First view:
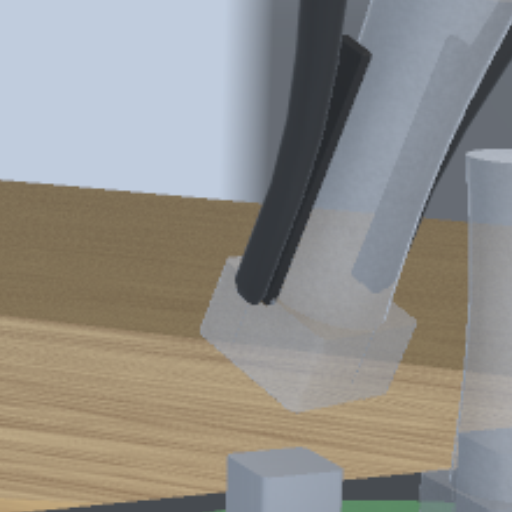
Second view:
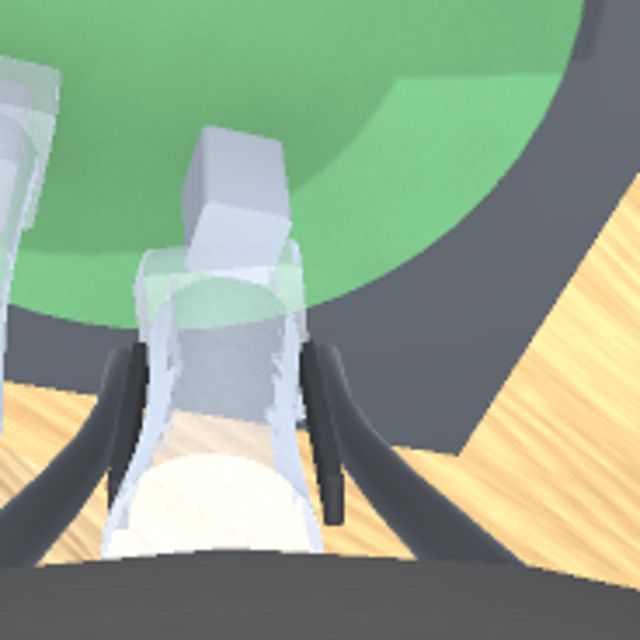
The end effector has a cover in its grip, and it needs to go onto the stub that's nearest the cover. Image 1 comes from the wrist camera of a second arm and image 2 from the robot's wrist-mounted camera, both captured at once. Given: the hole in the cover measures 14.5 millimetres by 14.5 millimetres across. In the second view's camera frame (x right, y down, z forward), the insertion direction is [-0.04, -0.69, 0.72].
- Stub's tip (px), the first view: (284, 462)
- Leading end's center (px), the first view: (292, 363)
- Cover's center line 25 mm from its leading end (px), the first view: (352, 219)
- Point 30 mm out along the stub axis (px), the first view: (292, 263)
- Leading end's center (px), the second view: (226, 317)
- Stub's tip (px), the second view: (237, 244)
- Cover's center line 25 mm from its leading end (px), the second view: (222, 385)
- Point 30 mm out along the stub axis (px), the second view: (247, 388)
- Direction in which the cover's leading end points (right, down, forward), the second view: [0.02, -0.35, 0.94]
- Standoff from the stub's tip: 14.6 mm
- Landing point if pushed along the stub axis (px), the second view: (223, 252)
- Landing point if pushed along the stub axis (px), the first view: (288, 457)
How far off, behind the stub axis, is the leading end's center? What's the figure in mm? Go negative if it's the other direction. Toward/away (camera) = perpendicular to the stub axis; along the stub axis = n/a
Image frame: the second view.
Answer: 1.3
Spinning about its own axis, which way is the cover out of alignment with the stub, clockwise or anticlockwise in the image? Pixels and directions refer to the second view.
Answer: It's out anticlockwise.
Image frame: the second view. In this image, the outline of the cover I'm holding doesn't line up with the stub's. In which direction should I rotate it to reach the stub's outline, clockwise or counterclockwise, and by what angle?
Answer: Clockwise, 21°.
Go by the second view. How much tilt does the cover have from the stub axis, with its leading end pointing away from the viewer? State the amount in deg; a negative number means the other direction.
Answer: 24
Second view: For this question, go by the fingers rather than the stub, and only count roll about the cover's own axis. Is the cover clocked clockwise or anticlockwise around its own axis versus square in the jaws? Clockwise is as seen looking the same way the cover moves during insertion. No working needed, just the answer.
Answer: Anticlockwise
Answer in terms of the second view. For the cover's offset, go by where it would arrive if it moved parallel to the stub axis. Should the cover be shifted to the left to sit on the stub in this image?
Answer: No
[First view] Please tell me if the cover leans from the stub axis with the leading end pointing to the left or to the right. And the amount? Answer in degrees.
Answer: 18 degrees left
